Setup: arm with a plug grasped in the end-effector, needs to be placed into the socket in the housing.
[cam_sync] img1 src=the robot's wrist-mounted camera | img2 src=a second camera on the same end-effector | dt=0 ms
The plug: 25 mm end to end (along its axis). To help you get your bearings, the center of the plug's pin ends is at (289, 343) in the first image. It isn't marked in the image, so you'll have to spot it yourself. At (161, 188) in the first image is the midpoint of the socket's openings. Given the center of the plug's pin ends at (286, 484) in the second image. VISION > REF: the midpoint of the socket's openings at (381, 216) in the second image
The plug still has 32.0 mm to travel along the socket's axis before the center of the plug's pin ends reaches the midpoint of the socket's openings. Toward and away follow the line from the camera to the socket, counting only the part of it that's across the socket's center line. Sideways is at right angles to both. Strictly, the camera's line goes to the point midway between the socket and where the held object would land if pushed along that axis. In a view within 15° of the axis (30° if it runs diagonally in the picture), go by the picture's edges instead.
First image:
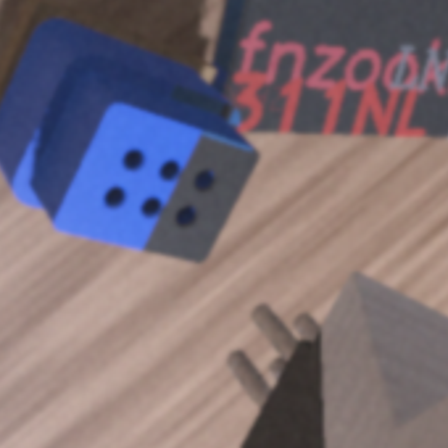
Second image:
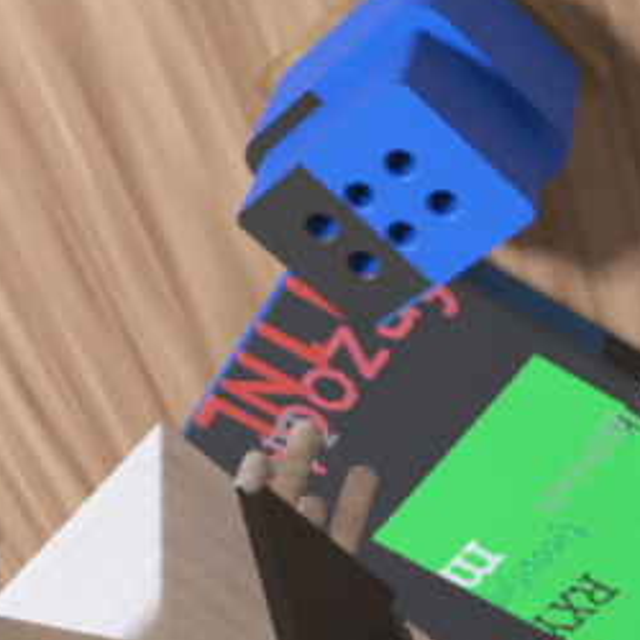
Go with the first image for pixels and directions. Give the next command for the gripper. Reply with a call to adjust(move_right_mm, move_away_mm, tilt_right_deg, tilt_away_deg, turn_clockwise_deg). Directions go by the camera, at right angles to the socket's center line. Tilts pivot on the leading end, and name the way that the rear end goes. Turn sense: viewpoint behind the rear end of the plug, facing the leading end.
adjust(0.0, 0.0, 0, 0, 0)
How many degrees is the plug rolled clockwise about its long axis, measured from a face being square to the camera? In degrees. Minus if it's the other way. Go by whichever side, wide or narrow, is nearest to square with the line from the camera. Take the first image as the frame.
-29
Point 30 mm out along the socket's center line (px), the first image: (279, 331)
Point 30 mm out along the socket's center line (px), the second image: (293, 463)
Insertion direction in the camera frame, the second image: [0.36, -0.61, 0.71]
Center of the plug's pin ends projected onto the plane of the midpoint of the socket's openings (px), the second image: (381, 216)
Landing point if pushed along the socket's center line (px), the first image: (161, 188)
